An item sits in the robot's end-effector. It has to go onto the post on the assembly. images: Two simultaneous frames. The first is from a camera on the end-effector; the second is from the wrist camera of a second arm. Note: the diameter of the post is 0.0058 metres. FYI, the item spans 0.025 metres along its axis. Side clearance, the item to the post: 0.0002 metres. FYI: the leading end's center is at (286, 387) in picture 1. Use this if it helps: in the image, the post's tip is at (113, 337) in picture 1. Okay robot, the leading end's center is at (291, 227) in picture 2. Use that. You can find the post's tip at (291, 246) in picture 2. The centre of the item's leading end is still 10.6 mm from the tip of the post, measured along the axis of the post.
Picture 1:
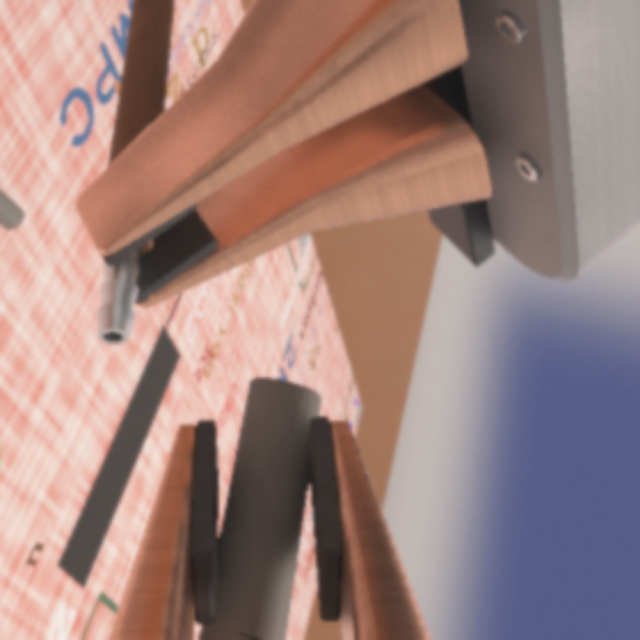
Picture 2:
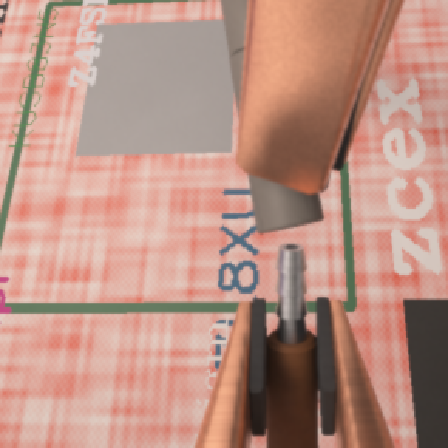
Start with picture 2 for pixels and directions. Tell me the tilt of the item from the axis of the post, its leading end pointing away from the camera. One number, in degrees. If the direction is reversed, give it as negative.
-17

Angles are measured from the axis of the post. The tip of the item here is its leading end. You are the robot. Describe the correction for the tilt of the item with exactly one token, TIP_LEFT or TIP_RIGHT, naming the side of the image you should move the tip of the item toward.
TIP_LEFT

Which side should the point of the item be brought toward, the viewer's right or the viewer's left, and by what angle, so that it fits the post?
The viewer's left, 11°

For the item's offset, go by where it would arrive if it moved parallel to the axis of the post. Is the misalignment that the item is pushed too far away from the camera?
No

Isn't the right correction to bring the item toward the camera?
No

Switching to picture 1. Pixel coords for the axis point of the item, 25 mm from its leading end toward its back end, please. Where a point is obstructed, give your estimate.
(243, 632)

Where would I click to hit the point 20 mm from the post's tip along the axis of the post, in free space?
(94, 493)

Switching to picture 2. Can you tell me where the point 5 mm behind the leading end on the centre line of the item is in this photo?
(284, 189)

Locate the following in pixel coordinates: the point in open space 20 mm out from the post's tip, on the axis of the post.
(290, 131)

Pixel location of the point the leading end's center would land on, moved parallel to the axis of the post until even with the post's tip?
(291, 309)

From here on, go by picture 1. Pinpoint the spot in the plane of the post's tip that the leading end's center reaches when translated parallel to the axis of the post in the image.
(282, 309)

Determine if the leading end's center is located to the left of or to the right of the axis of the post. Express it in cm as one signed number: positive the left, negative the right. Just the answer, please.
-2.37

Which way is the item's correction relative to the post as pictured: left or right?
Left
